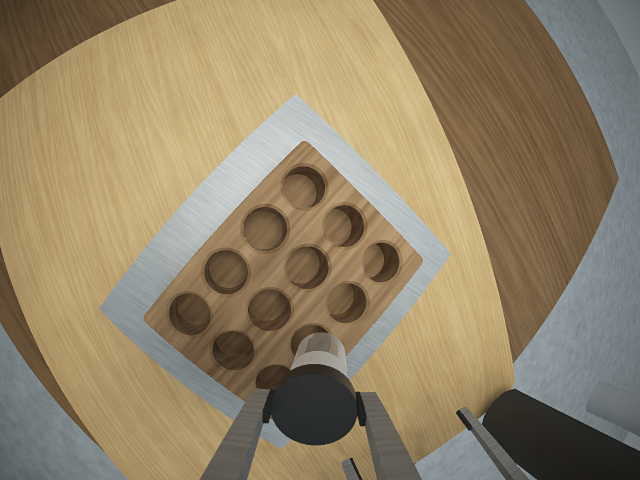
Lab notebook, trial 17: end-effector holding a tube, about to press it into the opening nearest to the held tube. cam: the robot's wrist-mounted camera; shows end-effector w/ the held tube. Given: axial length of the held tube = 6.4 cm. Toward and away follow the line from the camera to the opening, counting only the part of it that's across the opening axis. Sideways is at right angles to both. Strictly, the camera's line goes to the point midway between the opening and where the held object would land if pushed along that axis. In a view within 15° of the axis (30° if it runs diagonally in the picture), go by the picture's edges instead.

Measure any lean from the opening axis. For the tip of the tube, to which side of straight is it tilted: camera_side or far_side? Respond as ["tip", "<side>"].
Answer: ["tip", "far_side"]

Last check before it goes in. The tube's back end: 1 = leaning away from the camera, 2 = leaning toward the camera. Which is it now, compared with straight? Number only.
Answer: 2

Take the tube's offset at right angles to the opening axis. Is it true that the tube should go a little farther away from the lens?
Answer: Yes

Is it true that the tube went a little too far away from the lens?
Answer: No

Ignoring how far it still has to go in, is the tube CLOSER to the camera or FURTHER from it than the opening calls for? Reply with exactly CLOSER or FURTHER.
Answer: CLOSER

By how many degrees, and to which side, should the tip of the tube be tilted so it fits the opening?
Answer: 13° to the left

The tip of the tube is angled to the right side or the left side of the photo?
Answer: It is angled to the right side.

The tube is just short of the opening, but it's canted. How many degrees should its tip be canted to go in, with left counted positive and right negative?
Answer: +13°
